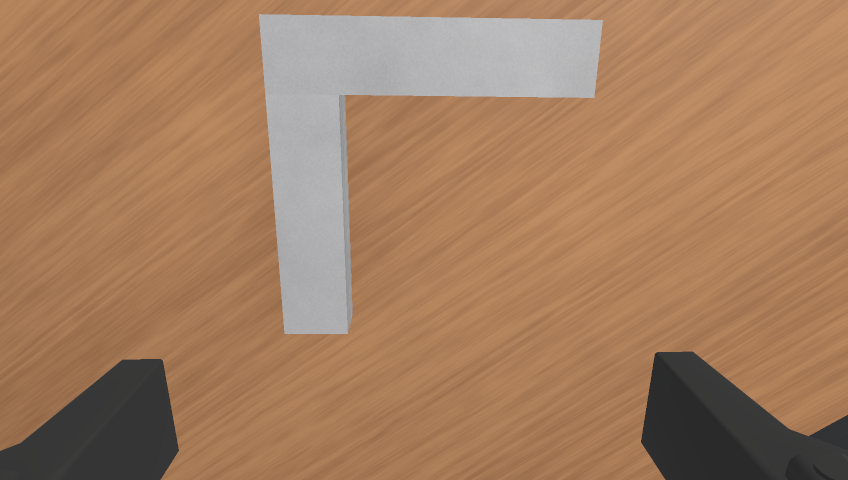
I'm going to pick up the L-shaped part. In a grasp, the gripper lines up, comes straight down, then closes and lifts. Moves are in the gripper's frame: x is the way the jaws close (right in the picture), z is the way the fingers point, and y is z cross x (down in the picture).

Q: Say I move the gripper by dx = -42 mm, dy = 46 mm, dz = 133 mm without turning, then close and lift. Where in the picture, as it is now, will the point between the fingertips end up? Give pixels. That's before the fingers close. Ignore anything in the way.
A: [318, 311]

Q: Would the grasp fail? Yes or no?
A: No
